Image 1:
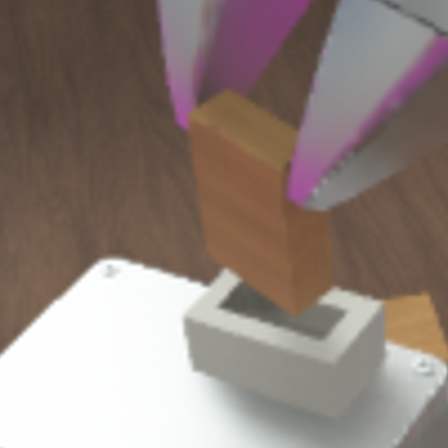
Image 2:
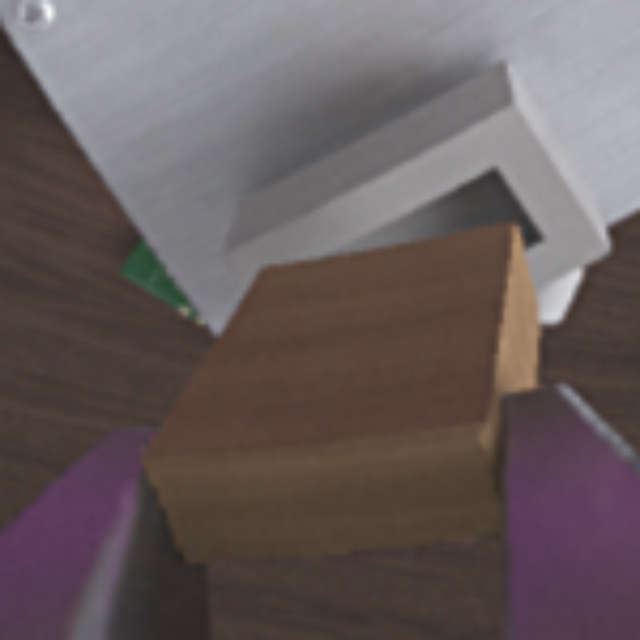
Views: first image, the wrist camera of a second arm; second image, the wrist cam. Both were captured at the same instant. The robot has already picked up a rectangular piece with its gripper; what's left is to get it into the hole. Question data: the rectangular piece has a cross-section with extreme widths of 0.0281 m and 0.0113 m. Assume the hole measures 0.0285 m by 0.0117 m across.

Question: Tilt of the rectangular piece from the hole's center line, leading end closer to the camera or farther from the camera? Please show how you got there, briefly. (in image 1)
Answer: If it were straight, the rectangular piece would be seen about 53° from end-on
It's seen about 46° from end-on
Its tail end leans 53 - 46 = 7° closer to the camera, so its leading end points farther from the camera
So: Farther

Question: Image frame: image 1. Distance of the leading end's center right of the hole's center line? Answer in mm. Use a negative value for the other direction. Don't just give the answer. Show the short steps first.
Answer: Leading end at [269, 274], hole at [281, 308]
Gap along the axis ≈ 11.7 mm
Pushed straight in, it lands at [275, 316]
Its miss has a component of 7.4 px left
Scale that way ≈ 4.46 px/mm
Offset = 7.4 / 4.46 = 1.7 mm
So: -1.7

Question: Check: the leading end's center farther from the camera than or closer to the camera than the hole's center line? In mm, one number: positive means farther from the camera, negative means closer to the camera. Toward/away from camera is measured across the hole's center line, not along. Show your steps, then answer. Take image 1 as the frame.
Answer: Image 1: leading end at [269, 274], hole at [281, 308]
Image 2: leading end at [400, 288], hole at [415, 259]
Let g be the gap along the axis, d the offset away from image 1's camera, and s the offset to the right in image 1
s ≈ -1.7 mm
In image 1 it looks 7.7 mm out along the axis: 0.78 g + 0.62 d = 7.7
In image 2 it looks -1.5 mm across the axis (right is positive): 0.92 d - 0.38 s = -1.5
Solving: g = 11.7 mm, d = -2.3 mm
So: -2.3

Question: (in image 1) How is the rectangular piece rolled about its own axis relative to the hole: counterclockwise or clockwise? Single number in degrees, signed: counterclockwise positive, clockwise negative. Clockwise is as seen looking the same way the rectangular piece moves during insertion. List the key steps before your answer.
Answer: Across its leading end, its midline runs from [253, 286] to [286, 263]
Matched to the hole, that would run from [258, 289] to [281, 260]
So it's rolled about 16° clockwise
So: -16

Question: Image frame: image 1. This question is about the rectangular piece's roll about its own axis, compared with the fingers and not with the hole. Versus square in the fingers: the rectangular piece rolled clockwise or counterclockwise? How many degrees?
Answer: Counterclockwise, 1°
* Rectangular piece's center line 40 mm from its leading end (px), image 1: [253, 130]
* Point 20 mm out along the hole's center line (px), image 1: [273, 236]
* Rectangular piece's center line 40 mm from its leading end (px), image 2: [327, 499]
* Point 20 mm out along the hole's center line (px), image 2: [412, 345]
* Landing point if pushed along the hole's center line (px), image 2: [402, 241]

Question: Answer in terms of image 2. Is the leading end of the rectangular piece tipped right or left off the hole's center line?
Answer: Right

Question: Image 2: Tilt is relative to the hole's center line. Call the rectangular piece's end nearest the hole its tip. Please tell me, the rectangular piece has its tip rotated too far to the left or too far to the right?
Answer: Too far to the right.

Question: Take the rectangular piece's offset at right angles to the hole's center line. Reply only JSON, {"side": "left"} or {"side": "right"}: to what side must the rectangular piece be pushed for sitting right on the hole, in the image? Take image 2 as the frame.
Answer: {"side": "right"}

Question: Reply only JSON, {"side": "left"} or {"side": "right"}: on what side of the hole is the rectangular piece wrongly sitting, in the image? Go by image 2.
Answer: {"side": "left"}
